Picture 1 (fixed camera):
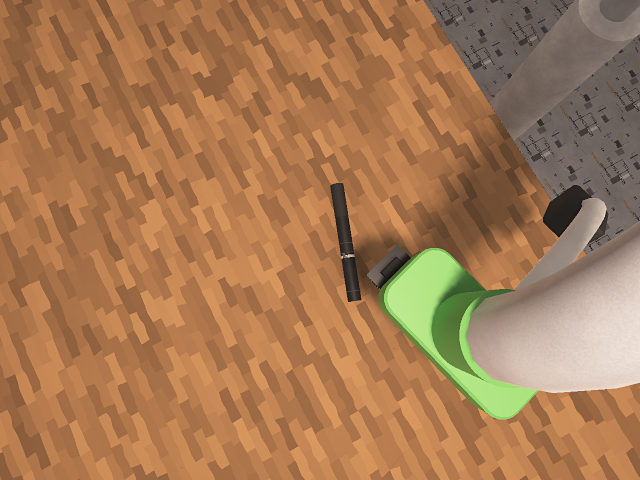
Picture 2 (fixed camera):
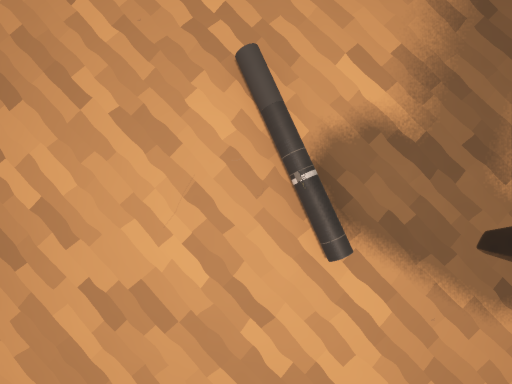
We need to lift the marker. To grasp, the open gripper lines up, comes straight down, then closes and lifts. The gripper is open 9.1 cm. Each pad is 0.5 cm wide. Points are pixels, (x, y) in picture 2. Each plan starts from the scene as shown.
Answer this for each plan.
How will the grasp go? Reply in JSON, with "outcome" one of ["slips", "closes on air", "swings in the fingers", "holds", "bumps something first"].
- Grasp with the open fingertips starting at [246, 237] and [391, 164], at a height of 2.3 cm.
{"outcome": "closes on air"}
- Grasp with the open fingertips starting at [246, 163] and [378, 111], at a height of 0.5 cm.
{"outcome": "holds"}
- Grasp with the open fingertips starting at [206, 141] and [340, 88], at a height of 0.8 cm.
{"outcome": "holds"}
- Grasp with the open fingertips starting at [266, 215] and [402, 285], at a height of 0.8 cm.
{"outcome": "slips"}
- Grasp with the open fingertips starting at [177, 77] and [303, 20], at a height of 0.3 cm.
{"outcome": "closes on air"}
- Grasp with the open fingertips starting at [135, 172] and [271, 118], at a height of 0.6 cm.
{"outcome": "bumps something first"}
